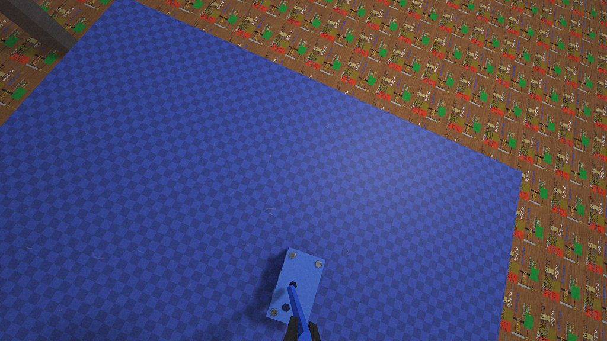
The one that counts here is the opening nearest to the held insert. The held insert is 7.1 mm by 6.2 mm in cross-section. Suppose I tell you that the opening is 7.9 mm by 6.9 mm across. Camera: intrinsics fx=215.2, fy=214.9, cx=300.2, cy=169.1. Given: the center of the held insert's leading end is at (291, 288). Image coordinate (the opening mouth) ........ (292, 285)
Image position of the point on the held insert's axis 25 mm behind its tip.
(294, 299)

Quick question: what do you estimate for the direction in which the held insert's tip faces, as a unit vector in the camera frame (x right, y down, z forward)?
[-0.13, 0.22, 0.97]

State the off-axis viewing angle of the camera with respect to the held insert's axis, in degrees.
16.9

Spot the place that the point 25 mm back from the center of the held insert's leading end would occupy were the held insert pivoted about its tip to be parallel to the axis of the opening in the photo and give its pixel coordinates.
(292, 298)

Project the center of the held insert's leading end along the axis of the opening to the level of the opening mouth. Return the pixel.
(290, 284)

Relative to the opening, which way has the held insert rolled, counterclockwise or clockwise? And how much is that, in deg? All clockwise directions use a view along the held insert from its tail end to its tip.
Unclear from this view: somewhere between 17.0° clockwise and 14.0° counterclockwise. I'd look again from closer, or from another side.

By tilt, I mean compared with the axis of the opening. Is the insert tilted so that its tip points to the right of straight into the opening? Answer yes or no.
no

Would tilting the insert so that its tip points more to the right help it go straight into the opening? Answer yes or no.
yes

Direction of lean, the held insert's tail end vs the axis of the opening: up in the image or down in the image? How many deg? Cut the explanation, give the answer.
0.8° down

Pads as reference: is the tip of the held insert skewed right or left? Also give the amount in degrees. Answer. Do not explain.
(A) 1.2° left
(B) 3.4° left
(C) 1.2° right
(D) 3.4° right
B

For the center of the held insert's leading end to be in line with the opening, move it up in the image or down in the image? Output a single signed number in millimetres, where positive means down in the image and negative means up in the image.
+0.9

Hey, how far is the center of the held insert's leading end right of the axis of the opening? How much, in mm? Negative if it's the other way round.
-2.5

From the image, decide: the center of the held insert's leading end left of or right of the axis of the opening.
Left
